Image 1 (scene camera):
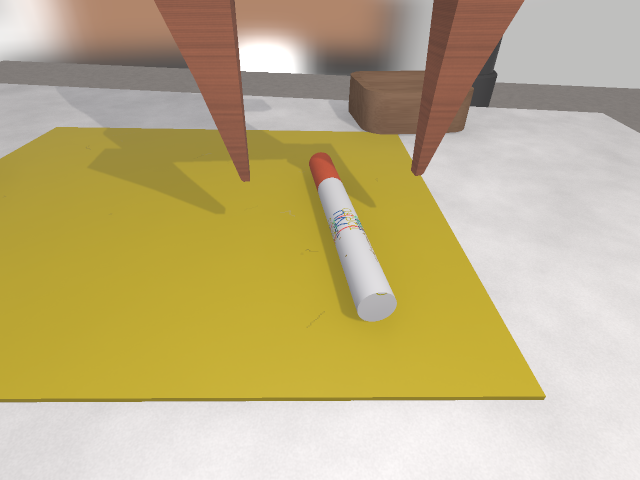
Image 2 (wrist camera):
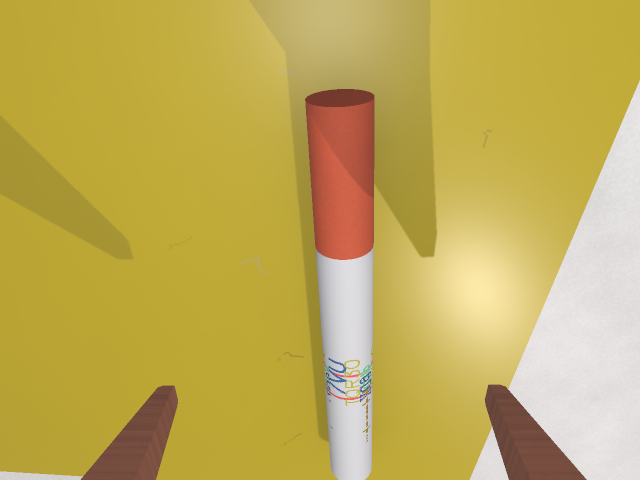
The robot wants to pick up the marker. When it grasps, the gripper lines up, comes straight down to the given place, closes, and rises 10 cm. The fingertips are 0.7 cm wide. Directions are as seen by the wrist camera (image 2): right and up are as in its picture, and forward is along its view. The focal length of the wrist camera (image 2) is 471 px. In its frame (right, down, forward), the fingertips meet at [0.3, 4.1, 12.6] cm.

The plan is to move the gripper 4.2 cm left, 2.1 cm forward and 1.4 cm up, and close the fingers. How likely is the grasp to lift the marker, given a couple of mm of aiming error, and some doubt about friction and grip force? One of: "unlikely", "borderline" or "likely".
unlikely
